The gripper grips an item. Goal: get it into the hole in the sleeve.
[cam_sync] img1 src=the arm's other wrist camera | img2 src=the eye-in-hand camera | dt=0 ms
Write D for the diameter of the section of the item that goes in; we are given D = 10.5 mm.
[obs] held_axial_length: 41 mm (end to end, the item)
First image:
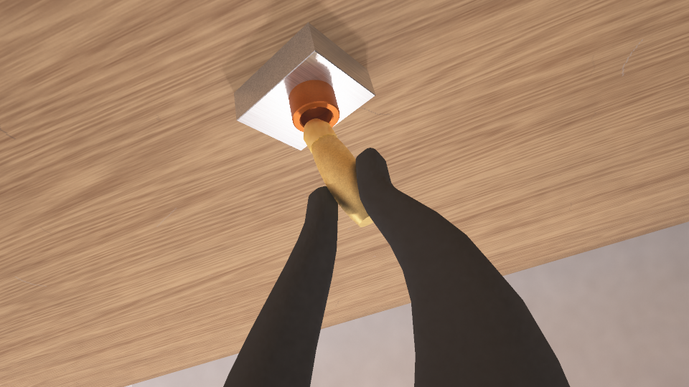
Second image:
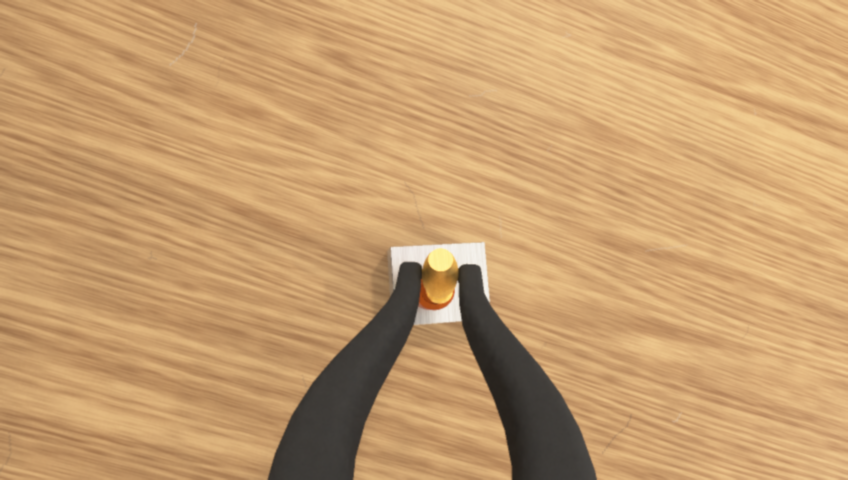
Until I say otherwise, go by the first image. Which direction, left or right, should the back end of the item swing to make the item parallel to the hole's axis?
left

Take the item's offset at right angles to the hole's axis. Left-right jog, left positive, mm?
-2 mm

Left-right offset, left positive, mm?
2 mm

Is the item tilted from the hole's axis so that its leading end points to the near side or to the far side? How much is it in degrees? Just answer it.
near side, 6 deg

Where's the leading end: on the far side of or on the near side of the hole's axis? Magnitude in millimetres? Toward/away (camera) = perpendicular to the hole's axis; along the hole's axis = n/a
near side, 1 mm

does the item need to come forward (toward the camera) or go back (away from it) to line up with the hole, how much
back, 1 mm
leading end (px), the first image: (312, 124)
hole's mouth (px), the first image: (316, 118)
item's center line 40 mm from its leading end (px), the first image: (369, 218)
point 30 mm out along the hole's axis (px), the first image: (332, 190)
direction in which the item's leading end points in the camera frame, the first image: [-0.48, -0.80, 0.38]
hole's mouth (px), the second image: (434, 288)
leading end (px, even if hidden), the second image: (439, 292)
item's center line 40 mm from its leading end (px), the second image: (440, 260)
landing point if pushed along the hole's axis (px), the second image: (438, 292)
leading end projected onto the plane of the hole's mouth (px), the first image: (311, 118)

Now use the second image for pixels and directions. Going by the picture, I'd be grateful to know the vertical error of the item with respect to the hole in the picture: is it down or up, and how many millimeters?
Down, 2 mm

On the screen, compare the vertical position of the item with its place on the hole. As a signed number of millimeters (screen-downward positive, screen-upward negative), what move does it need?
-2 mm
